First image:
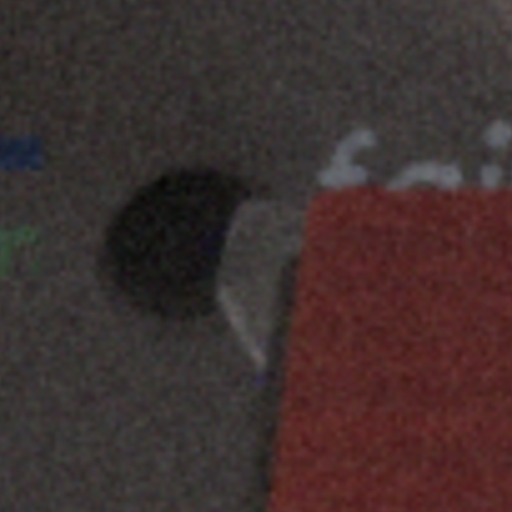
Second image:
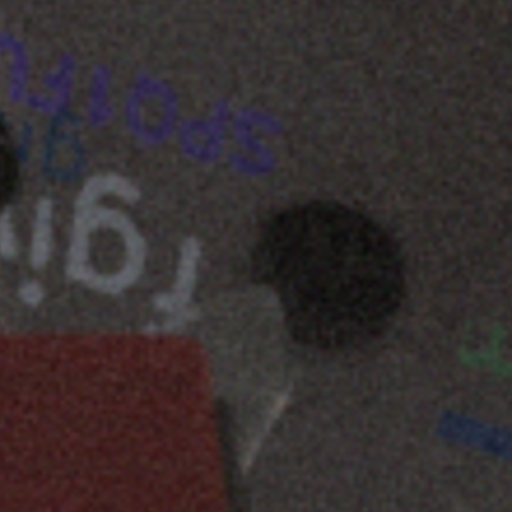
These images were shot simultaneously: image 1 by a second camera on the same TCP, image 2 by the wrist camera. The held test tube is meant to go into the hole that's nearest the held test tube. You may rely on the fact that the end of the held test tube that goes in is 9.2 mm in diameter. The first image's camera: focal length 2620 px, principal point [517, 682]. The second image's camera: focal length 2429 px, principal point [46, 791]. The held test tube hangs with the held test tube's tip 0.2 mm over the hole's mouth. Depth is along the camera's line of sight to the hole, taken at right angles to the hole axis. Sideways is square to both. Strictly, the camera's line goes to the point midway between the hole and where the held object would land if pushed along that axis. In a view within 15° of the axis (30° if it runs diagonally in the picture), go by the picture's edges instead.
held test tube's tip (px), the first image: [252, 217]
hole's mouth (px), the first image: [194, 253]
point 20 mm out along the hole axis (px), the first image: [294, 418]
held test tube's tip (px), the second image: [263, 301]
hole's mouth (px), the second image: [321, 283]
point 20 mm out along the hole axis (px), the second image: [225, 429]
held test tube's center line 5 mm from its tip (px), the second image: [239, 338]
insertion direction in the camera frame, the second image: [0.36, -0.57, 0.73]
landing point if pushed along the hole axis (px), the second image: [264, 300]
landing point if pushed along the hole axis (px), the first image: [251, 215]

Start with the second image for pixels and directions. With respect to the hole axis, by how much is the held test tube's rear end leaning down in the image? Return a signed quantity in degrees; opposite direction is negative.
2

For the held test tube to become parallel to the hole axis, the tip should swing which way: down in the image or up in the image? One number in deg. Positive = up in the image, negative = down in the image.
-2

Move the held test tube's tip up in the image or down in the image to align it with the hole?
up

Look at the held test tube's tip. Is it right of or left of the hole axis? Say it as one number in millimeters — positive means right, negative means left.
-3.7

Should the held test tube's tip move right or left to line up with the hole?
right

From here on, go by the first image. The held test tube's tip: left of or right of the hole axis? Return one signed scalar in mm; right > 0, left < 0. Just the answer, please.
4.2

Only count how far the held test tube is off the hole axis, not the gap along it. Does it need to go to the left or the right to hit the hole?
left
